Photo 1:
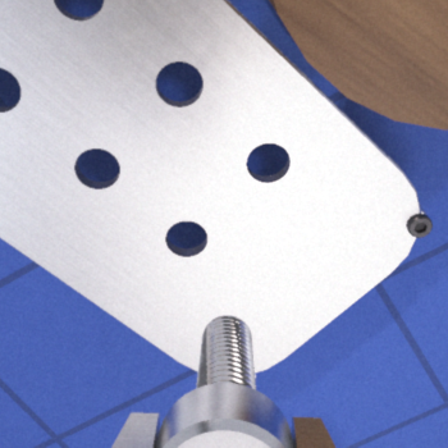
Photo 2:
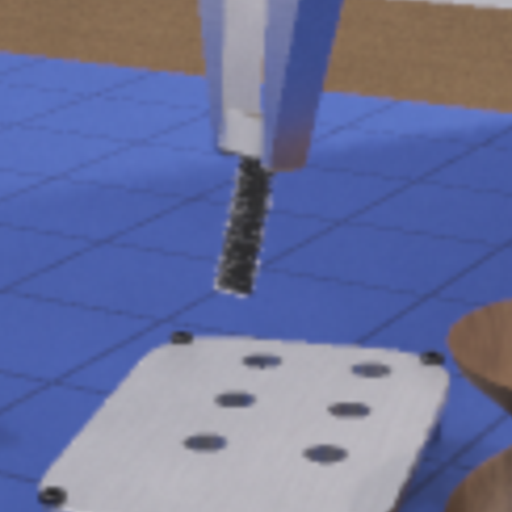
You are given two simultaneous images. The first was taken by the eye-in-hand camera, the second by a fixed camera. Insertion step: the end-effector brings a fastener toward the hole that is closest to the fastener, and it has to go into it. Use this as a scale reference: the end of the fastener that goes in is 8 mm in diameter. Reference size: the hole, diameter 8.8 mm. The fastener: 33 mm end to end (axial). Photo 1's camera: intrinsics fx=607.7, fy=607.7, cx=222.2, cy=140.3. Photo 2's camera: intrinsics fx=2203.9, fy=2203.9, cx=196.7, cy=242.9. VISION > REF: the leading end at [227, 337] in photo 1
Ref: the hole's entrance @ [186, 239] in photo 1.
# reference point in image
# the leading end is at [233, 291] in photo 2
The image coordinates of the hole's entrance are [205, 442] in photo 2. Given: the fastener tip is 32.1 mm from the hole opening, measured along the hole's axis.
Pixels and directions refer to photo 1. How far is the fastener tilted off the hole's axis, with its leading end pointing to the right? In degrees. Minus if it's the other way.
3

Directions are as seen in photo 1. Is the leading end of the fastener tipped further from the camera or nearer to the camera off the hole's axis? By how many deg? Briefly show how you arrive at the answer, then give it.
If it were straight, the fastener would be seen about 41° from end-on
It's seen about 26° from end-on
Its rear end leans 41 - 26 = 15° nearer to the camera, so its leading end points further from the camera
Final answer: further, 15°

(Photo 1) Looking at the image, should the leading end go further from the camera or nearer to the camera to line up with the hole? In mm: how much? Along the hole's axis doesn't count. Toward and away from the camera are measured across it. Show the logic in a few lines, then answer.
Photo 1: leading end at [227, 337], hole at [186, 239]
Photo 2: leading end at [233, 291], hole at [205, 442]
Let g be the gap along the axis, d the offset away from photo 1's camera, and s the offset to the right in photo 1
s ≈ 6.7 mm
In photo 1 it looks 15.0 mm out along the axis: 0.54 g + 0.84 d - 0.04 s = 15.0
In photo 2 it looks 28.0 mm out along the axis: 0.93 g - 0.19 d - 0.33 s = 28.0
Solving: g = 32.0 mm, d = -2.4 mm
Final answer: further, 2.4 mm

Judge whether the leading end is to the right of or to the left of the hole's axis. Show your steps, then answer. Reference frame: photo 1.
Leading end at [227, 337], hole at [186, 239]
Gap along the axis ≈ 32.1 mm
Pushed straight in, it lands at [219, 228]
Its miss has a component of 32.8 px to the right
Scale that way ≈ 4.9 px/mm
Offset = 32.8 / 4.9 = 6.7 mm
Final answer: right
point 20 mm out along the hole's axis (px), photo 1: [185, 301]
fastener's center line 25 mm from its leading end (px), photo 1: [225, 439]
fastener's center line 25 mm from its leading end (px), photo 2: [258, 159]
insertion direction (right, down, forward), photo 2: [0.01, 0.96, 0.29]
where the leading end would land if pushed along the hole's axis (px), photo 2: [233, 452]

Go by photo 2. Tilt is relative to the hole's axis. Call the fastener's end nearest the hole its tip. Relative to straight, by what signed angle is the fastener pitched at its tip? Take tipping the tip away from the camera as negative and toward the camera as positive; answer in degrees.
+10°

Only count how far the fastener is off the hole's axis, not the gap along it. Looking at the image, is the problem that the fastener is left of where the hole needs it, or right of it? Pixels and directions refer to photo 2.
It's right of it.

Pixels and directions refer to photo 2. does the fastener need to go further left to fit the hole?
yes
